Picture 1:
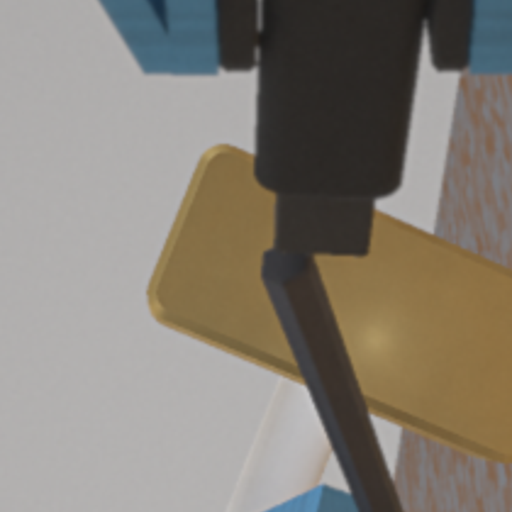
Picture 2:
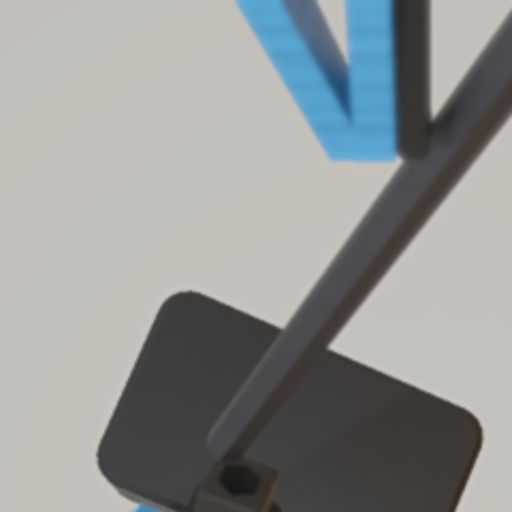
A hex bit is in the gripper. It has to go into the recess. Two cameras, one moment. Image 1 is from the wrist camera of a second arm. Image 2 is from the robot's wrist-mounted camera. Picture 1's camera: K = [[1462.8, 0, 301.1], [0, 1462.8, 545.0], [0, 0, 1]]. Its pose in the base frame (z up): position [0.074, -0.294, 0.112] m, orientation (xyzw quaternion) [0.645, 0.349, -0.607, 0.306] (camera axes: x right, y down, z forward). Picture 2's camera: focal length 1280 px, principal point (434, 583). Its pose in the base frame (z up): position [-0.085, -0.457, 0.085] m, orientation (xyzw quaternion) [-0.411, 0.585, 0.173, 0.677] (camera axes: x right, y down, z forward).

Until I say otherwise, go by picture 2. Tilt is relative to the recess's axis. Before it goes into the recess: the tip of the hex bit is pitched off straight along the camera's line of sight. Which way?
Away from the lens
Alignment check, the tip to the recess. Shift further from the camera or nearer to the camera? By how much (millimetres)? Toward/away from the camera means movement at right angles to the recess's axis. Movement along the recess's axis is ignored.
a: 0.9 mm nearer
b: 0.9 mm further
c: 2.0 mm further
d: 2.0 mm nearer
a
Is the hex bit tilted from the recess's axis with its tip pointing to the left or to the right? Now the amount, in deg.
left, 13.2°
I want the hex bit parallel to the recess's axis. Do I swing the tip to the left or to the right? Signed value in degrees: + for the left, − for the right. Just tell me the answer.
-13.2
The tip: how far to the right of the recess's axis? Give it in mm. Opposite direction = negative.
-2.2
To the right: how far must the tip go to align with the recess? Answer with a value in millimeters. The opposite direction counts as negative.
2.2
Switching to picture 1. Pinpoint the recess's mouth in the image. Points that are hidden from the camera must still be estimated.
(321, 222)
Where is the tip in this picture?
(285, 260)
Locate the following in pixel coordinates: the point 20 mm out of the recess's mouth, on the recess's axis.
(304, 412)
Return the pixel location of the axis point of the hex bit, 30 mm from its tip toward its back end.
(360, 458)
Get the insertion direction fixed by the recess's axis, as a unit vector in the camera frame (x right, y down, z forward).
[0.06, -0.57, -0.82]
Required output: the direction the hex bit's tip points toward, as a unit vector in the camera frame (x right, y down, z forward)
[-0.21, -0.40, -0.89]
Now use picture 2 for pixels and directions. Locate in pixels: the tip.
(223, 446)
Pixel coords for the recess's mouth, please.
(239, 479)
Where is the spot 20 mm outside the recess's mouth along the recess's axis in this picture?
(274, 328)
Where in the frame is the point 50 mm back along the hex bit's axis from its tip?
(474, 113)
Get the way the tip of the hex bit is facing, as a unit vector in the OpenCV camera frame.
[-0.46, 0.34, 0.82]
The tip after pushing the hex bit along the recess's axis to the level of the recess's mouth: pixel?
(219, 468)
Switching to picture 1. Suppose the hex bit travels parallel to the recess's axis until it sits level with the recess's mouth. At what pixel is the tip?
(287, 226)
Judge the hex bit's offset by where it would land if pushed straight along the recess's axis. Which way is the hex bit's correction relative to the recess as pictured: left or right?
Right
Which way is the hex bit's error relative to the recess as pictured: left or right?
Left
